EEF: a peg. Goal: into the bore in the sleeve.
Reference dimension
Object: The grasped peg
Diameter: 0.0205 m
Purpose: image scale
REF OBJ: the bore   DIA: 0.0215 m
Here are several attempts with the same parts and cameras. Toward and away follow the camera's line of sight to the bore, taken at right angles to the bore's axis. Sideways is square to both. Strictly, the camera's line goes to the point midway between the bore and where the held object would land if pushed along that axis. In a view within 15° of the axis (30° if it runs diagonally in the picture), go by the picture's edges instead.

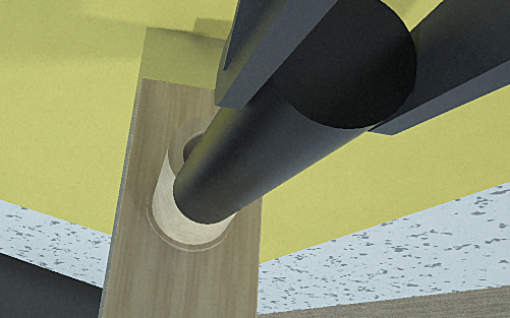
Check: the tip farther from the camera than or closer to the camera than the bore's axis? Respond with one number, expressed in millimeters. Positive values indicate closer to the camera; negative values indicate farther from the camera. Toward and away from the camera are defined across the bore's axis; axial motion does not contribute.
15.9
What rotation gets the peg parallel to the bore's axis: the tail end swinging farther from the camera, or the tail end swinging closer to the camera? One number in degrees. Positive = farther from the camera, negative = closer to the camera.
13
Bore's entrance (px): (216, 156)
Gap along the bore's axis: 5.2 mm

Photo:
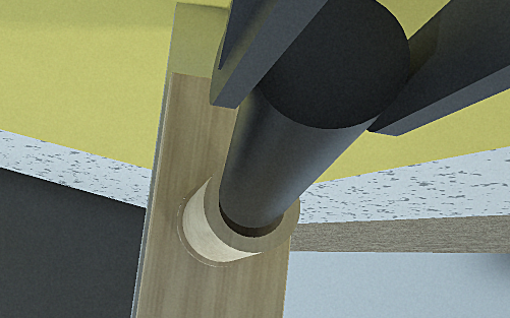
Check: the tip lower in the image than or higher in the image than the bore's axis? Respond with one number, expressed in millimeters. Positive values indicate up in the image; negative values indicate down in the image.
1.2
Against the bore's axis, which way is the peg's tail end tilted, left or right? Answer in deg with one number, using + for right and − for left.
-10
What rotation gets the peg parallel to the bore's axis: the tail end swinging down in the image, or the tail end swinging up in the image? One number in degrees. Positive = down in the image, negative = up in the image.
1
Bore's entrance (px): (252, 204)
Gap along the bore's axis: 10.0 mm

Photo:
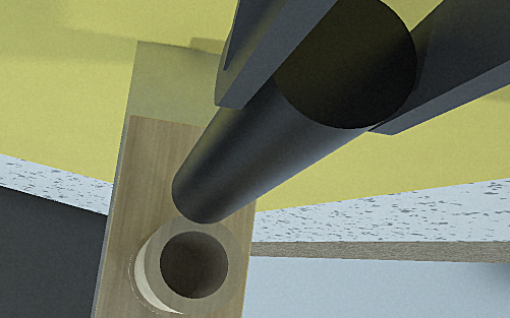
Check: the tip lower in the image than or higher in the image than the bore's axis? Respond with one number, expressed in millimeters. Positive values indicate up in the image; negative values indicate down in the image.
21.7
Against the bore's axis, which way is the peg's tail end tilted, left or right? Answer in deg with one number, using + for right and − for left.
0
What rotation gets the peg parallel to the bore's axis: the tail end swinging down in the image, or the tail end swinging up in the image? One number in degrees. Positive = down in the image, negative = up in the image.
0
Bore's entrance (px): (194, 264)
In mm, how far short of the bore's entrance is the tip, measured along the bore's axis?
Can't tell exactly from nearly end-on: probably 1 to 19 mm. A look from the side would settle it.

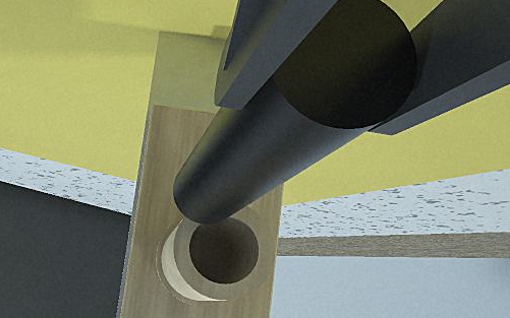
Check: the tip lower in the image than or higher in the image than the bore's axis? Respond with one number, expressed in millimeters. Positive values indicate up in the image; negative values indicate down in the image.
17.2
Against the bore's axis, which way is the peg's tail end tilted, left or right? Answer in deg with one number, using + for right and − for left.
2
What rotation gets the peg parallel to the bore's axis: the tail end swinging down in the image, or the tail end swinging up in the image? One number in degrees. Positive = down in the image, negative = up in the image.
0
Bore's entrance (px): (224, 249)
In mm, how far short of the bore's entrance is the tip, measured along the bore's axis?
Can't tell exactly from nearly end-on: probably 0 to 17 mm. A look from the side would settle it.

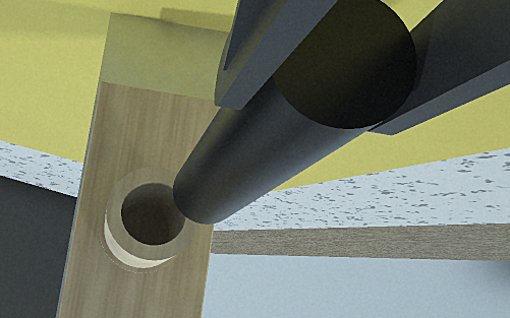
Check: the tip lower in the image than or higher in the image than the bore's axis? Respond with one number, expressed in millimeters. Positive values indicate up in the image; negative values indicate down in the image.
4.4
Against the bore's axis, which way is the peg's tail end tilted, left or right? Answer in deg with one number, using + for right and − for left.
0
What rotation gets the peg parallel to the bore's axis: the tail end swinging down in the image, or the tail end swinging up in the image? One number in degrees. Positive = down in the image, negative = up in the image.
0
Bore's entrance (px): (153, 213)
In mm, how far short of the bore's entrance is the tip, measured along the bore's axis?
Can't tell exactly from nearly end-on: probably 8 to 26 mm. A look from the side would settle it.

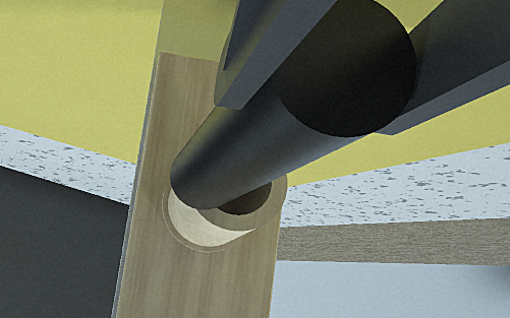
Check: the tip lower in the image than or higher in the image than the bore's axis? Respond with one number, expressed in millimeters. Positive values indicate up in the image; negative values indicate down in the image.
1.0
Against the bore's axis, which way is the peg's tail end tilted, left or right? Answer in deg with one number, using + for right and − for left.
0
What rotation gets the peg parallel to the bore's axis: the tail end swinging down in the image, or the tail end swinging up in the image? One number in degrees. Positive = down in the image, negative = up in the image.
-4
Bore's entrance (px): (237, 180)
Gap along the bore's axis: 0.9 mm

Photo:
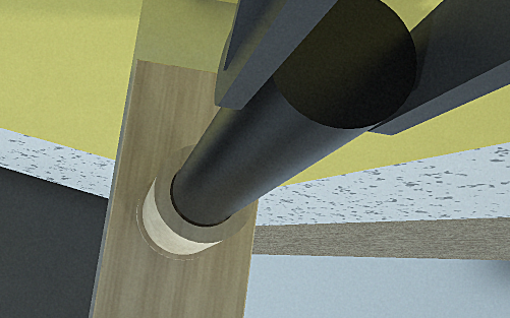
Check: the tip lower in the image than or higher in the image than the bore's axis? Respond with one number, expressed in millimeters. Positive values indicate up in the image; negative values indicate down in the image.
0.0
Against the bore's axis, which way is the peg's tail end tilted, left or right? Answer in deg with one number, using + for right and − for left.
0
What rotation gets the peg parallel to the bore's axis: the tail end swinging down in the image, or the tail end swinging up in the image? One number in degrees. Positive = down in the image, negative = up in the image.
0
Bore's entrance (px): (204, 192)
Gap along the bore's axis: 2.4 mm
